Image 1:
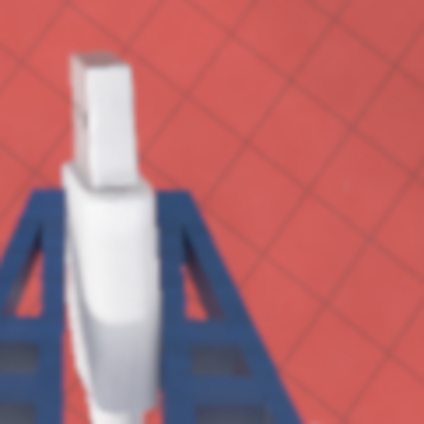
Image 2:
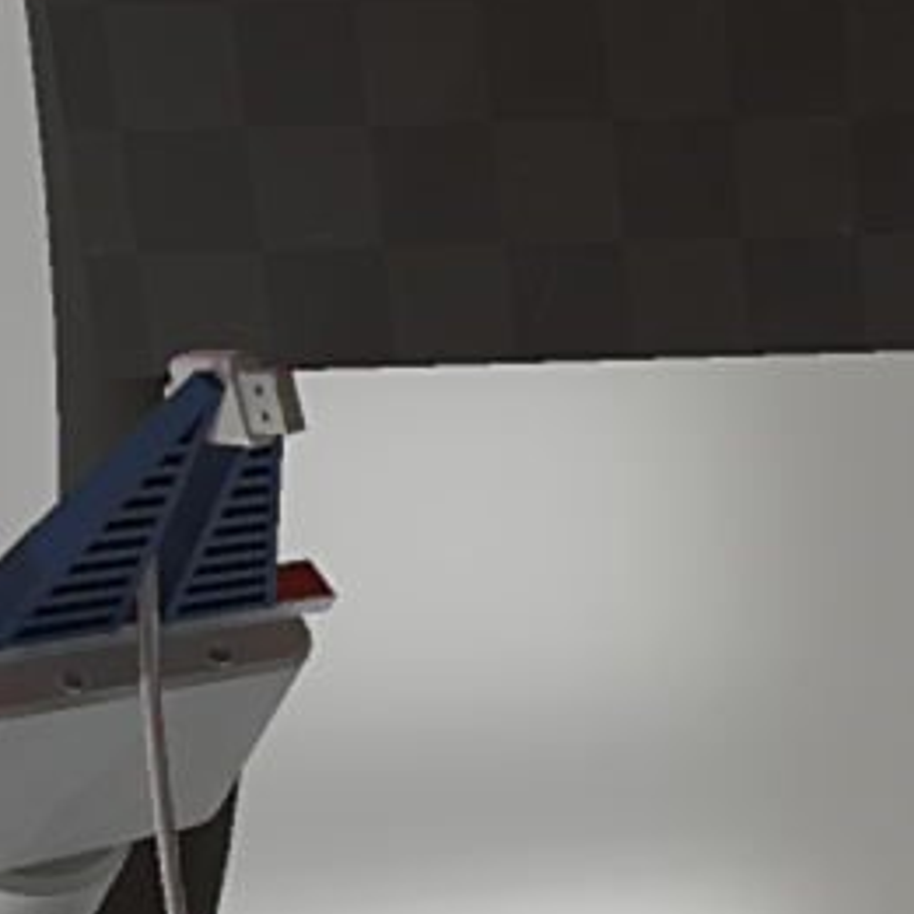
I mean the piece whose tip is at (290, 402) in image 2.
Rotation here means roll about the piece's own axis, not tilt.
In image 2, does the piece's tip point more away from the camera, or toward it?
toward
